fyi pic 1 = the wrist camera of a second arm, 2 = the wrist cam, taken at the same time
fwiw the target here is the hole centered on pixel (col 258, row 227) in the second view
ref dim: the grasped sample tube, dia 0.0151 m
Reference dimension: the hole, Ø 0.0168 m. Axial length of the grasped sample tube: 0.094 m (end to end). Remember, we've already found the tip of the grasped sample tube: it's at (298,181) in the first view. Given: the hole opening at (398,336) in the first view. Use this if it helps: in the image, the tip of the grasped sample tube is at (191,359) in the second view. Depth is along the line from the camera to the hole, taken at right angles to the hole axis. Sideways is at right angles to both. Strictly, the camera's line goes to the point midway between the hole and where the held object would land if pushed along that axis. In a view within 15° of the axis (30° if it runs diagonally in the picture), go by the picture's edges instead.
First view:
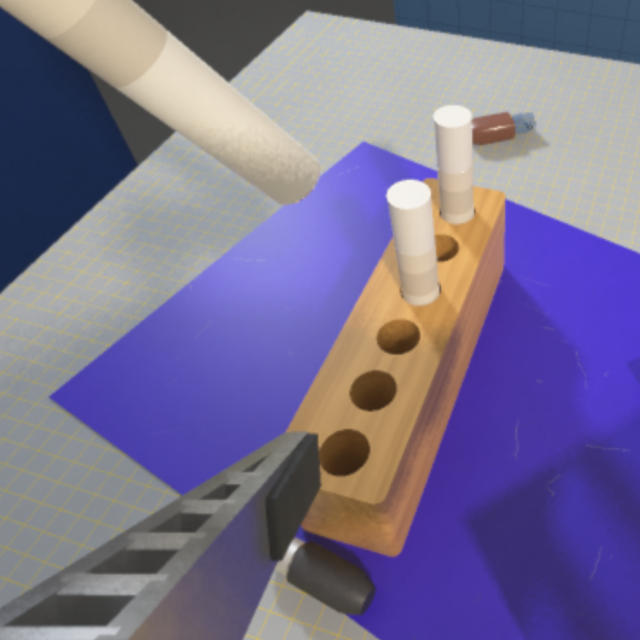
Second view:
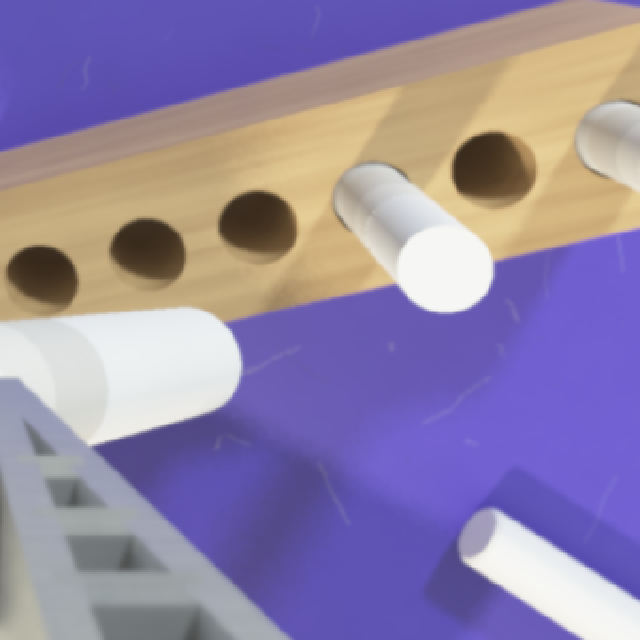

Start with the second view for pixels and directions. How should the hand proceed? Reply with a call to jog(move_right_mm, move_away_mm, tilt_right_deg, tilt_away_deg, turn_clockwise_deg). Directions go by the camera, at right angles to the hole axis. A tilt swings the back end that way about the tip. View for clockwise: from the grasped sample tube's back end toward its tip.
jog(19.2, 11.2, 18, 23, 0)
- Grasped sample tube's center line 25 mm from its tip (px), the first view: (223,122)
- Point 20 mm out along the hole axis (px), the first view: (392,303)
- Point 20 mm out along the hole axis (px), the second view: (272,252)
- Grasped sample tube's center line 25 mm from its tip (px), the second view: (123,371)
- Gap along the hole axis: 91 mm
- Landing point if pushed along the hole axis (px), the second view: (154,210)
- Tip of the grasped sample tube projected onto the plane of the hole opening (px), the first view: (354,374)
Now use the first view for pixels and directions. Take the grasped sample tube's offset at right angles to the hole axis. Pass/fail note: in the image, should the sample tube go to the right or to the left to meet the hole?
To the right
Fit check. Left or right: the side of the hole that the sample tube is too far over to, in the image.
Left
